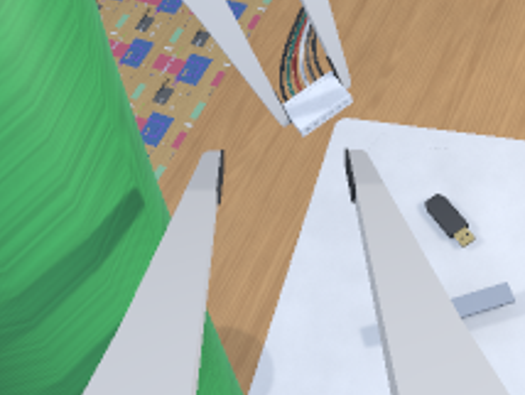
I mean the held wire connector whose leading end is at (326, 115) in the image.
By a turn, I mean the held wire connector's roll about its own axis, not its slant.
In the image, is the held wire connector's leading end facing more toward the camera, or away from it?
Toward
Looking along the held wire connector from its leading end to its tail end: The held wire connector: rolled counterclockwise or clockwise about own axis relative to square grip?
Counterclockwise
